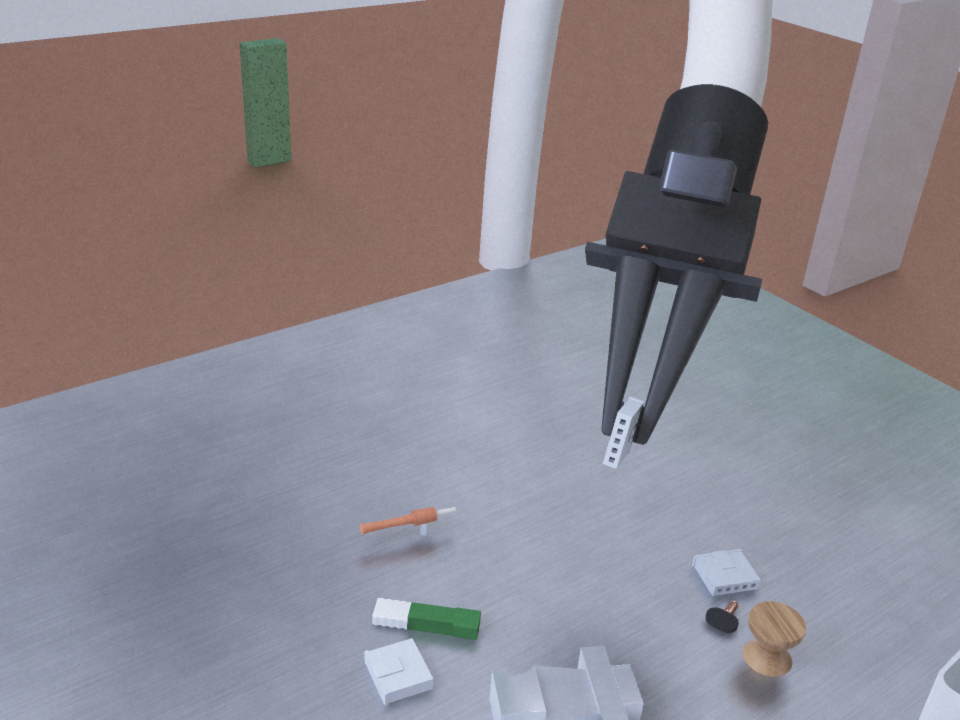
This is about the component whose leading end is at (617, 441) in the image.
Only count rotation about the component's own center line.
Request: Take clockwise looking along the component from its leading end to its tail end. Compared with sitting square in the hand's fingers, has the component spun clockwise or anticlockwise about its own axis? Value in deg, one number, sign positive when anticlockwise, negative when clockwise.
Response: -4
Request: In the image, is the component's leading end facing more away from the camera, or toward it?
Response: toward
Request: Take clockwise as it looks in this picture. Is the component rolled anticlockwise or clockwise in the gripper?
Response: clockwise
